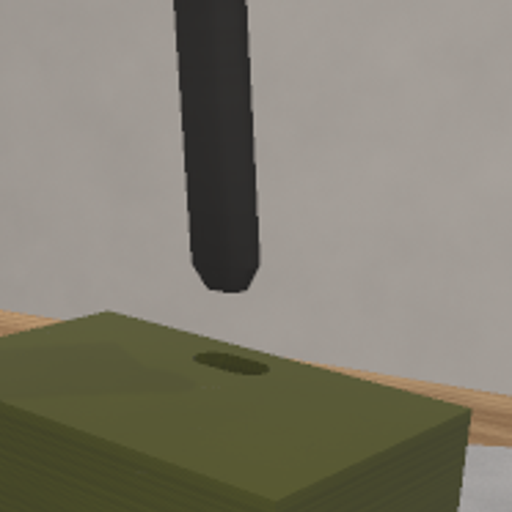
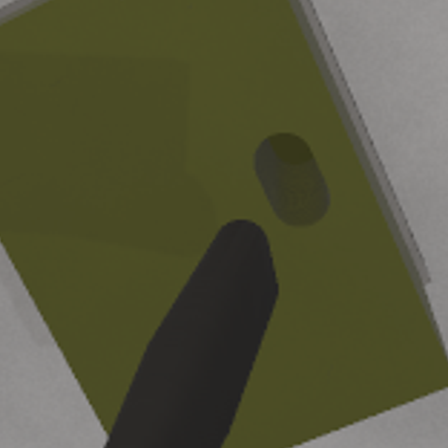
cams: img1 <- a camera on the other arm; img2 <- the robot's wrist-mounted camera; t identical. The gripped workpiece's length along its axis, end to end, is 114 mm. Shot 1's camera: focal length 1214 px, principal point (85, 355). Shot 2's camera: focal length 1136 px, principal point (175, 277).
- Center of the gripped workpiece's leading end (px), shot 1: (226, 288)
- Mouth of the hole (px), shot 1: (231, 363)
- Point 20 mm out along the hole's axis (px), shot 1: (240, 246)
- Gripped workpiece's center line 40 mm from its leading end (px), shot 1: (211, 27)
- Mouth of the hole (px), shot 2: (291, 180)
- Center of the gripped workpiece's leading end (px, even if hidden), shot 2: (250, 259)
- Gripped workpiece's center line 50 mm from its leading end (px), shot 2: (176, 413)
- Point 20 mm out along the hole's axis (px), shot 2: (294, 224)
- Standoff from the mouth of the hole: 14.8 mm
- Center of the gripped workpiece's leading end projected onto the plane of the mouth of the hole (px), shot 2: (253, 224)
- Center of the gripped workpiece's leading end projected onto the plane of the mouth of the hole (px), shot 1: (220, 377)

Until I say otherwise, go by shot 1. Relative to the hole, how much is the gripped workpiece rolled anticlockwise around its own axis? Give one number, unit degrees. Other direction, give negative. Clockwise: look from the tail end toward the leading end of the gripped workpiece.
-12

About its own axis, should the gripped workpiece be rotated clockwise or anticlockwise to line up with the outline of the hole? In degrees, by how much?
Anticlockwise, 12°

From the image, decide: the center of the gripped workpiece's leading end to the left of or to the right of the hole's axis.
Left

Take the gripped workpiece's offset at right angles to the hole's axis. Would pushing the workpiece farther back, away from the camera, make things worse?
No

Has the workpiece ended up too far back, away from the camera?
No

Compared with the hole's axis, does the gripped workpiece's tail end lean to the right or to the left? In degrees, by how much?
Left, 7°

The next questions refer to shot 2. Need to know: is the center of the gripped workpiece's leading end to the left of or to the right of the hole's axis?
Left

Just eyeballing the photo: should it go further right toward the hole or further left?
It should go further right.
